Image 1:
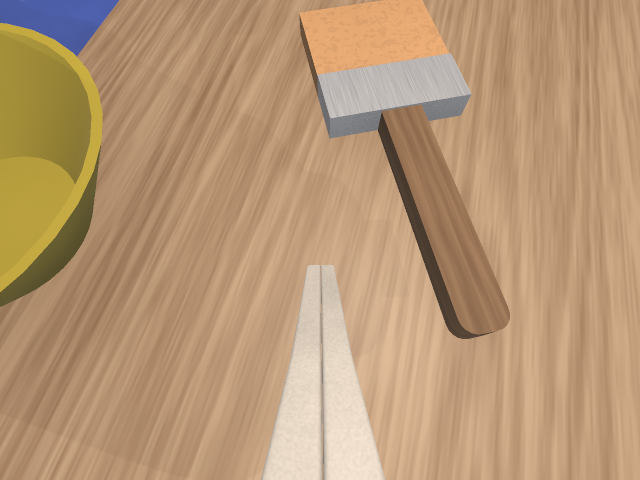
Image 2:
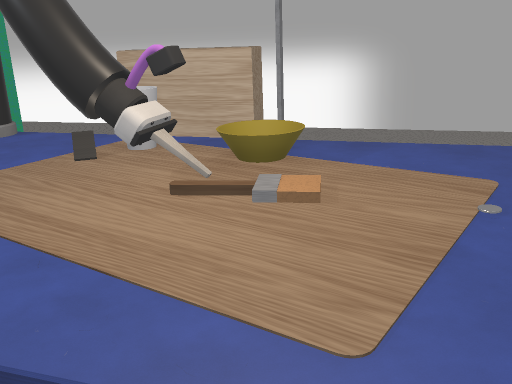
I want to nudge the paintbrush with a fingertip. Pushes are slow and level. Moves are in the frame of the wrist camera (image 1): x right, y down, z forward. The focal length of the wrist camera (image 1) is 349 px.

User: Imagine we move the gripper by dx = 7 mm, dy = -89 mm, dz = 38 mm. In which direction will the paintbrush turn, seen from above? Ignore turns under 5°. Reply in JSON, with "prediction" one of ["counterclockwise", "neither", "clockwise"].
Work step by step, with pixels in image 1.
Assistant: The push goes from (320, 270) to (334, 77).
In image 1, it goes mostly up.
The center of mass is at (394, 104).
The push's line passes left of the center of mass.
Pushing up, left of the center of mass, turns it clockwise.
Answer: {"prediction": "clockwise"}

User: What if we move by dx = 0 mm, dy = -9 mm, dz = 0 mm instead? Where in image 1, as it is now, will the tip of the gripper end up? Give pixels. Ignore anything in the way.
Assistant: (320, 246)

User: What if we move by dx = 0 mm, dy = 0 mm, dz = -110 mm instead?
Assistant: (323, 447)
